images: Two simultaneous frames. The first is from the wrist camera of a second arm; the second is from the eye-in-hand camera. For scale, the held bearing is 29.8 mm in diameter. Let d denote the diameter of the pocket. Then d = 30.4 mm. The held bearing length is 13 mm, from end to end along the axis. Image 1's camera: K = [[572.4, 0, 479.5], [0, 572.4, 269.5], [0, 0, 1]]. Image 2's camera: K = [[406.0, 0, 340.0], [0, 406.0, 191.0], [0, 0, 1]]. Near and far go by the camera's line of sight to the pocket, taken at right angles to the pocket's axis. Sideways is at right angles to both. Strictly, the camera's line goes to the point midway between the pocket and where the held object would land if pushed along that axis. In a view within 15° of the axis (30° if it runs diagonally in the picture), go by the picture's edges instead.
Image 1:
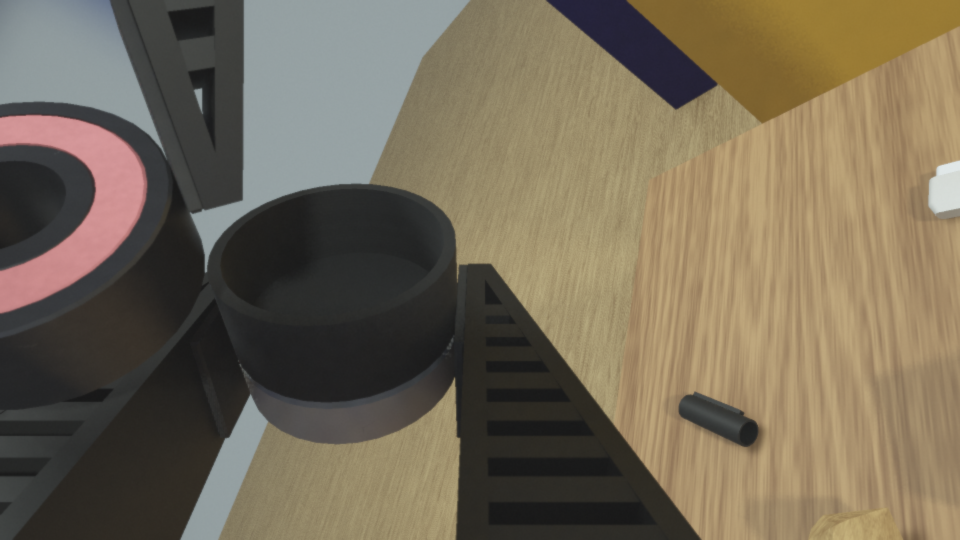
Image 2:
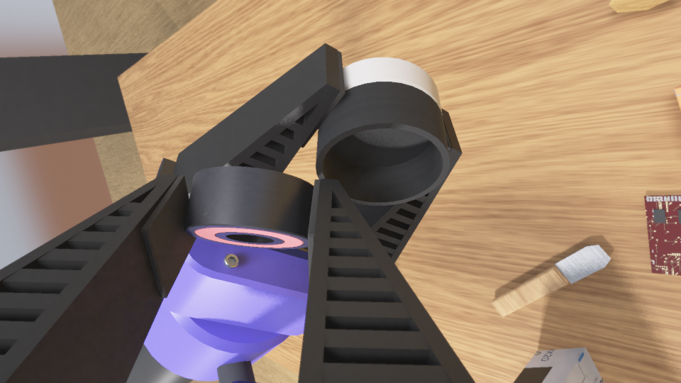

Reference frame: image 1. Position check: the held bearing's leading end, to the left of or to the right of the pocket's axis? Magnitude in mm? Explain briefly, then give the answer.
Leading end at (60, 281), pocket at (335, 242)
Gap along the axis ≈ 6.3 mm
Pushed straight in, it lands at (84, 323)
Its miss has a component of 261.9 px to the left
Scale that way ≈ 8.48 px/mm
Offset = 261.9 / 8.48 = 30.9 mm
Final answer: 30.9 mm left
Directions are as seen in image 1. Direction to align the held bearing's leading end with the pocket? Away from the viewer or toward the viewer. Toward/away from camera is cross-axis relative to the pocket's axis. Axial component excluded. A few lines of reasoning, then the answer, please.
Image 1: leading end at (60, 281), pocket at (335, 242)
Image 2: leading end at (257, 187), pocket at (381, 169)
Let g be the gap along the axis, d the offset away from image 1's camera, and s the offset to the right in image 1
s ≈ -30.9 mm
In image 1 it looks 0.8 mm out along the axis: 0.83 g + 0.54 d + 0.13 s = 0.8
In image 2 it looks 2.6 mm out along the axis: 0.79 g - 0.6 d + 0.1 s = 2.6
Solving: g = 6.4 mm, d = -1.0 mm
Final answer: away
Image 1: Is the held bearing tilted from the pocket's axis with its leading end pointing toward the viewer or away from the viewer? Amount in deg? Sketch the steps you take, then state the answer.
If it were straight, the held bearing would be seen about 60° from end-on
It's seen about 43° from end-on
Its back end leans 60 - 43 = 17° toward the viewer, so its leading end points away from the viewer
Final answer: 17° away
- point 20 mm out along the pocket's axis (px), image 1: (309, 104)
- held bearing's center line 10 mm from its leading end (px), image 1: (11, 223)
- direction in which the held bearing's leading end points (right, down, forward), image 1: [-0.13, 0.58, 0.81]
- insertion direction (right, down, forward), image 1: [0.00, 0.79, 0.61]
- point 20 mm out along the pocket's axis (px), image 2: (385, 240)
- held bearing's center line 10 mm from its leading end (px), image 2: (251, 227)
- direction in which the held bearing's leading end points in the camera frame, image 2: [0.07, -0.96, 0.29]
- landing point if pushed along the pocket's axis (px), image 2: (260, 167)
